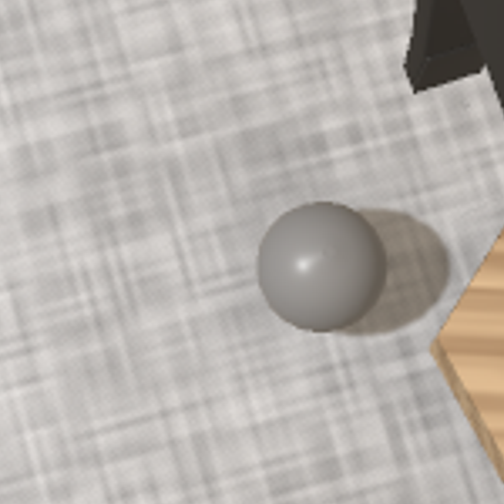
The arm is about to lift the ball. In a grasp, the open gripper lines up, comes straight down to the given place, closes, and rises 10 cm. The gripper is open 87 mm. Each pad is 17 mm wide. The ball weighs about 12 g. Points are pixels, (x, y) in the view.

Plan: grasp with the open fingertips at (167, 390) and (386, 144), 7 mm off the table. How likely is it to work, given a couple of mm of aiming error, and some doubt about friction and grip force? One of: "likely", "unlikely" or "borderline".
likely
